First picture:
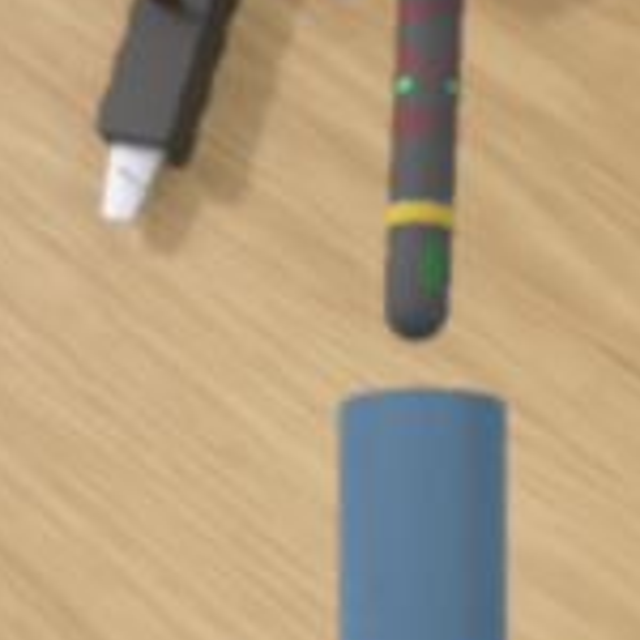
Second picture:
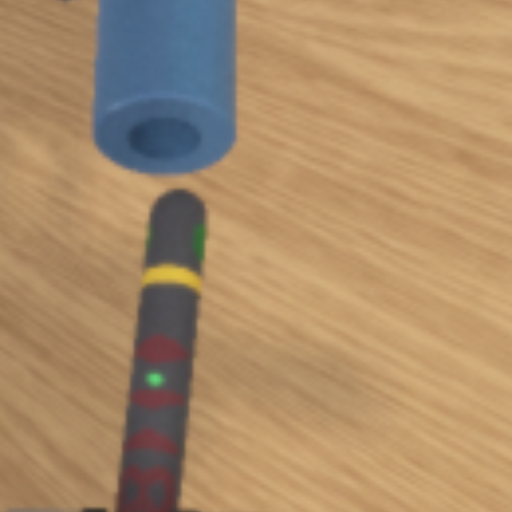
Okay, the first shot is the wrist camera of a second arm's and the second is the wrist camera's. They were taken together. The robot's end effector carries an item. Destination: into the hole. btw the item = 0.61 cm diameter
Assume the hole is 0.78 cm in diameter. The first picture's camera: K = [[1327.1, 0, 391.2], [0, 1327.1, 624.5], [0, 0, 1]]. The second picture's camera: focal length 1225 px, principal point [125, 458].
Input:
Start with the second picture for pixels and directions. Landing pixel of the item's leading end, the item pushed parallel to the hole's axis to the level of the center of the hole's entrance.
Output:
[182, 143]

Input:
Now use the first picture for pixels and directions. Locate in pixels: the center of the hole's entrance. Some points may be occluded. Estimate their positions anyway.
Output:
[421, 403]

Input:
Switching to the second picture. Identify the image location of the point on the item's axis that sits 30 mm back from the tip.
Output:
[152, 463]

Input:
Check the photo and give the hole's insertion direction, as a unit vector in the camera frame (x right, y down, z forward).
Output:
[0.03, -0.95, 0.31]

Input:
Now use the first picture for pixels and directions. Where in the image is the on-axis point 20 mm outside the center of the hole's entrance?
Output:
[421, 182]

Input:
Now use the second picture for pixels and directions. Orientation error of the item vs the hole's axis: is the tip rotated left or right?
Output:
right

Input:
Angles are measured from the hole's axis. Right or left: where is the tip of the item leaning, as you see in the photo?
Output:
right

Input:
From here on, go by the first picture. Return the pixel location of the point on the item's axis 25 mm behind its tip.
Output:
[427, 63]

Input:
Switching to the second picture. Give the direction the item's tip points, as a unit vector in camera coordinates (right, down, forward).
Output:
[0.11, -0.94, 0.31]

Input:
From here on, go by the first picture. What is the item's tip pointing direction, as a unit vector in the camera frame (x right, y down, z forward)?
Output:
[-0.05, 1.00, 0.03]

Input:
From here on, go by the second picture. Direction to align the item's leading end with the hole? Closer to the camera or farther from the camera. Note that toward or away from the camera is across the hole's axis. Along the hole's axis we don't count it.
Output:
closer

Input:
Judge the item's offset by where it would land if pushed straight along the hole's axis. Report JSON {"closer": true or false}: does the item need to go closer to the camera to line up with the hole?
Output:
{"closer": true}

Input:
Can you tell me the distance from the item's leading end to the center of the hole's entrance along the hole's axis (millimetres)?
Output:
6.1 mm

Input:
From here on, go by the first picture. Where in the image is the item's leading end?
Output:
[414, 341]

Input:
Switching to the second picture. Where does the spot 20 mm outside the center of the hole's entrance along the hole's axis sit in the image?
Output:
[159, 311]

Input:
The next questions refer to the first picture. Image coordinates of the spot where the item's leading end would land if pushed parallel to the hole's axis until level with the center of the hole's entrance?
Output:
[415, 407]

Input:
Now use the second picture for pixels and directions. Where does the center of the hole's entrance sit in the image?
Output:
[164, 139]

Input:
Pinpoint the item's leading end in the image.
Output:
[181, 193]

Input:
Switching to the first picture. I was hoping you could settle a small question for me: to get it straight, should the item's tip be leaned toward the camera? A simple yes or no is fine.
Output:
Yes

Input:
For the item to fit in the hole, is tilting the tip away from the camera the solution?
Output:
No
